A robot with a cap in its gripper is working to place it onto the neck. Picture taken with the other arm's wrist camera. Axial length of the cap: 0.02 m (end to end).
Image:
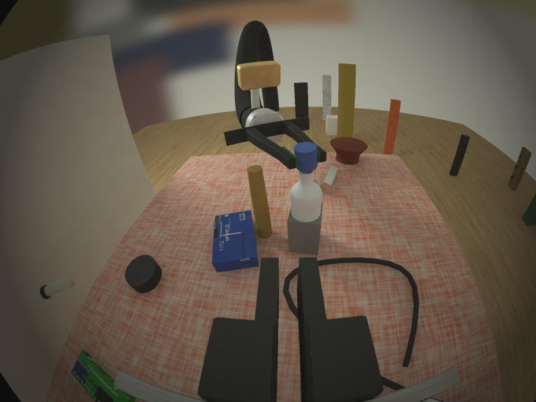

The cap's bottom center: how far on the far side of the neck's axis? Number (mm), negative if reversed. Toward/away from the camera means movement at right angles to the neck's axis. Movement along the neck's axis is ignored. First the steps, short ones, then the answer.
Bottom at (306, 165), neck at (306, 170)
Gap along the axis ≈ 6.0 mm
Pushed straight on, it lands at (306, 171)
Its miss has a component of 0.6 px toward the camera
Scale that way ≈ 0.52 px/mm
Offset = 0.6 / 0.52 = 1.2 mm
=> -1.2
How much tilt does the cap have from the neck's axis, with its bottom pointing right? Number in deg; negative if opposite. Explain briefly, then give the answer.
Bottom at (306, 165)
10 mm back along its center line: (305, 156)
If it were straight, that would be at (306, 155)
The difference has a component of 0.6 px left
At about 1.1 px/mm, that's 0.6 / 1.1 = 0.5 mm
Its top leans asin(0.5 / 10) = 3° that way, so its bottom points right
=> 3
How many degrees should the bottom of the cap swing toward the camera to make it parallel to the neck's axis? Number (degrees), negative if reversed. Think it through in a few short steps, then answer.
Bottom at (306, 165)
10 mm back along its center line: (305, 156)
If it were straight, that would be at (306, 155)
The difference has a component of 0.4 px toward the camera
At about 0.48 px/mm, that's 0.4 / 0.48 = 0.8 mm
Its top leans asin(0.8 / 10) = 5° that way, so its bottom points away from the camera
=> 5
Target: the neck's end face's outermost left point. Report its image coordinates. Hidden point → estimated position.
(298, 170)
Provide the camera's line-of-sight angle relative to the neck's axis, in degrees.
60°
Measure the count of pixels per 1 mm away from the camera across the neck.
0.5
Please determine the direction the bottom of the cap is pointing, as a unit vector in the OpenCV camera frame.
[0.13, 0.73, 0.66]
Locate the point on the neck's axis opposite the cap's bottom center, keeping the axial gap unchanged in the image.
(306, 164)
